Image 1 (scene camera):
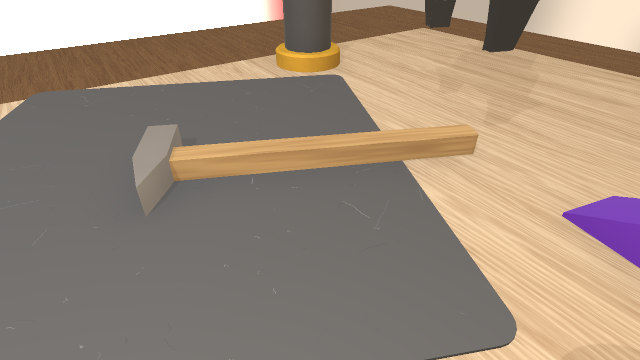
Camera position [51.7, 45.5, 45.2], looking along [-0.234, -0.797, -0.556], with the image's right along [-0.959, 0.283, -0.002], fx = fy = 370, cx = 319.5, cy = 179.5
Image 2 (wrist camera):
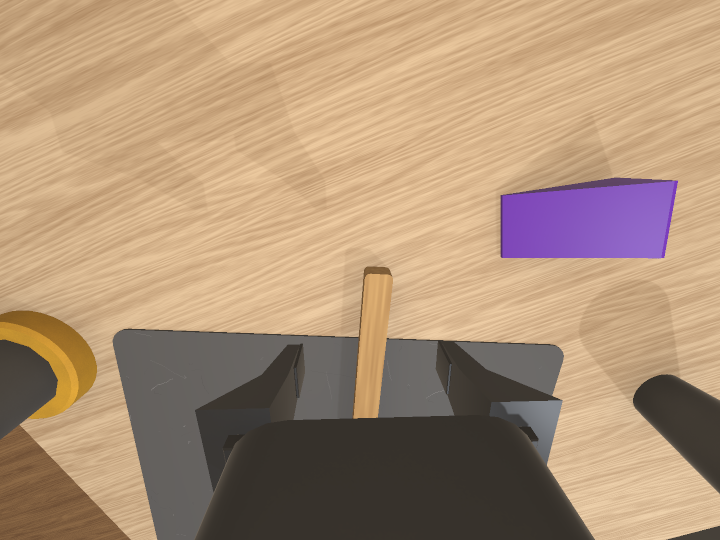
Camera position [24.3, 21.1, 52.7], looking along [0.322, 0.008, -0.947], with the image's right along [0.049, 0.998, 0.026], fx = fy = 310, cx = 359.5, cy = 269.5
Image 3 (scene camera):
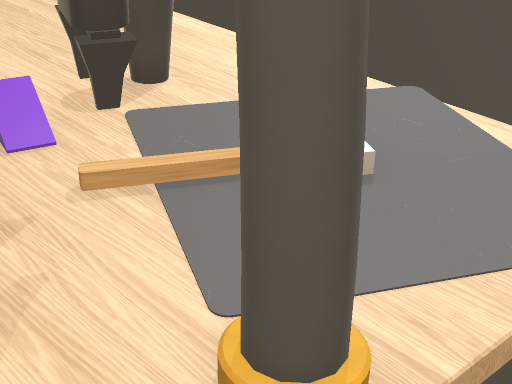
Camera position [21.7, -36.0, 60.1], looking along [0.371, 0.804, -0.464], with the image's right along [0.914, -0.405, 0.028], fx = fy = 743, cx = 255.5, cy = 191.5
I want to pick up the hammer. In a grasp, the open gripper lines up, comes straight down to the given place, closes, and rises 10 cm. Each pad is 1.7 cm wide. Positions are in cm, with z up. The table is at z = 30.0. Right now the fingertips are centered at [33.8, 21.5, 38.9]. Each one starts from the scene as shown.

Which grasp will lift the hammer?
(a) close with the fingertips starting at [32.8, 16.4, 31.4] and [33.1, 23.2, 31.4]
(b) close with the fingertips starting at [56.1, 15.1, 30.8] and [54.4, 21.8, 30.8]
(b)
